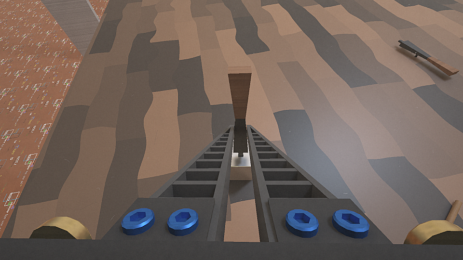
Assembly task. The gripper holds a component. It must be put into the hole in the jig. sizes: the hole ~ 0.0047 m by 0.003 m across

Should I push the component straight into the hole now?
Yes. It's lined up and straight, so guide it straight in.

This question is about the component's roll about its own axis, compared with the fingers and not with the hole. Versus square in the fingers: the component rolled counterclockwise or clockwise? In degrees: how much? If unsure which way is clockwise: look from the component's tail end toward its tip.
Hard to tell from this view: somewhere between 15.0 degrees clockwise and 38.0 degrees counterclockwise. I'd look again from closer, or from another side.

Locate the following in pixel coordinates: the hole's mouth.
(240, 155)

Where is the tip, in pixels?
(240, 153)

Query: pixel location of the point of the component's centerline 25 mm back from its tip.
(240, 137)

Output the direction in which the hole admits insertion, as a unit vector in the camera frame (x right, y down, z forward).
[0.05, 0.58, 0.81]

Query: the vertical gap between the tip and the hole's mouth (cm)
0.2

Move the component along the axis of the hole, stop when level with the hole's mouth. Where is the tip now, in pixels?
(240, 155)
